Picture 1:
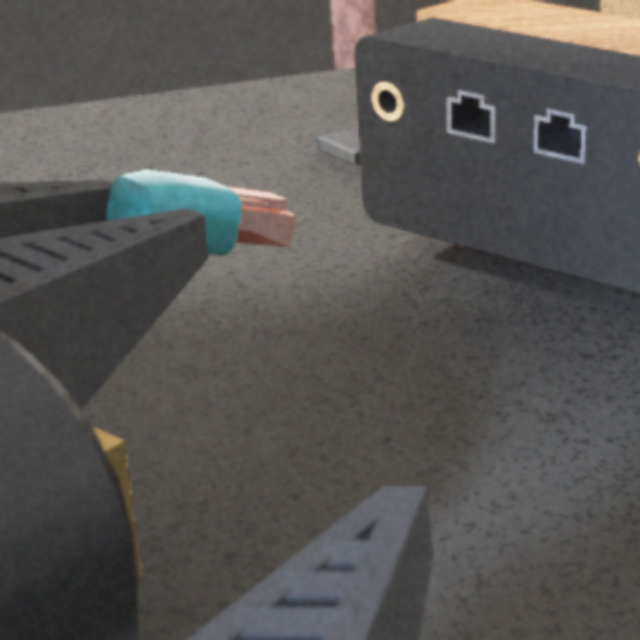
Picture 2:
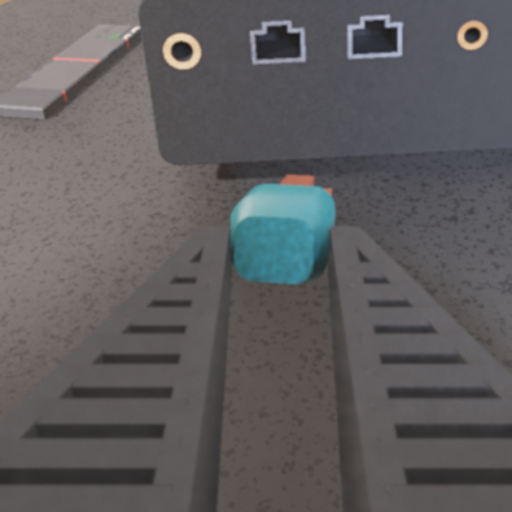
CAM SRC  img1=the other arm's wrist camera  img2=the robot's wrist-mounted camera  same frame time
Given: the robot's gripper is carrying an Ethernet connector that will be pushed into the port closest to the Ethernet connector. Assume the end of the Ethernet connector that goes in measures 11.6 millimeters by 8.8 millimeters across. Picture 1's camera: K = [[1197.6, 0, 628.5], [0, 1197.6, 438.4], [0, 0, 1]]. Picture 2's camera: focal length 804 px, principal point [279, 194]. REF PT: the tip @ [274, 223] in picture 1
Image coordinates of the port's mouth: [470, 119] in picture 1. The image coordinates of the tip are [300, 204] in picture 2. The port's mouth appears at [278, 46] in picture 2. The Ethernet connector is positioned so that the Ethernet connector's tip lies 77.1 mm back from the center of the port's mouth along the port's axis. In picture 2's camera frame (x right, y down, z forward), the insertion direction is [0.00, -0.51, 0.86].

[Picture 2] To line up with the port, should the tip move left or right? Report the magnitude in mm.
4 mm left

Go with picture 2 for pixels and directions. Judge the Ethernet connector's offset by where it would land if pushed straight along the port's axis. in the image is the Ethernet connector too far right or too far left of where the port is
too far right

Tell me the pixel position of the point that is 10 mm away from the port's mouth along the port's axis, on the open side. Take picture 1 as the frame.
[448, 129]

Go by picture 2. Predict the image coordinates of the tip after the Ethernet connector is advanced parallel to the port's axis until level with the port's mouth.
[293, 54]

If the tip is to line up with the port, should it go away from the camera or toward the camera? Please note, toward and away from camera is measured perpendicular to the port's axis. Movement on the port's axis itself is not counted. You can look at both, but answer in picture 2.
Toward

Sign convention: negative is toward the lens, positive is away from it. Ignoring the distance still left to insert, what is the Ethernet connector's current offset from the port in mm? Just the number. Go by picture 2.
2

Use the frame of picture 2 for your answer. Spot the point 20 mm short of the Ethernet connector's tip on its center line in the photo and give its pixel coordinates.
[285, 228]

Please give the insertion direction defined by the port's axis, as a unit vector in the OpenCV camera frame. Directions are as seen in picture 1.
[0.46, -0.43, 0.78]

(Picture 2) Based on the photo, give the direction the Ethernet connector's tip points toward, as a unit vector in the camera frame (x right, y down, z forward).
[0.14, -0.18, 0.97]

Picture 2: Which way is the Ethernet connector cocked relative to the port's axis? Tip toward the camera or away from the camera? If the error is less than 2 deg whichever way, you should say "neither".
Away

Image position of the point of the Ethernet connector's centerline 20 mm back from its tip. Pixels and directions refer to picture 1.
[193, 214]

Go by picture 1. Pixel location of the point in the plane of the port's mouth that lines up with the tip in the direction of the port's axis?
[484, 132]

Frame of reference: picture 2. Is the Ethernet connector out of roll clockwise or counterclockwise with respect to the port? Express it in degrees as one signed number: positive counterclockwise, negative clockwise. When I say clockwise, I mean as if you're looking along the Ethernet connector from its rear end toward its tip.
-3

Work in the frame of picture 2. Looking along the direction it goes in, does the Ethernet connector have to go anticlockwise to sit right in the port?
Yes

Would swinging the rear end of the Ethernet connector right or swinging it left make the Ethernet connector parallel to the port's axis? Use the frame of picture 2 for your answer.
Right

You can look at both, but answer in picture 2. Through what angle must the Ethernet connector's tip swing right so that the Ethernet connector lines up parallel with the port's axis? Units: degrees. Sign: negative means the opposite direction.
-8
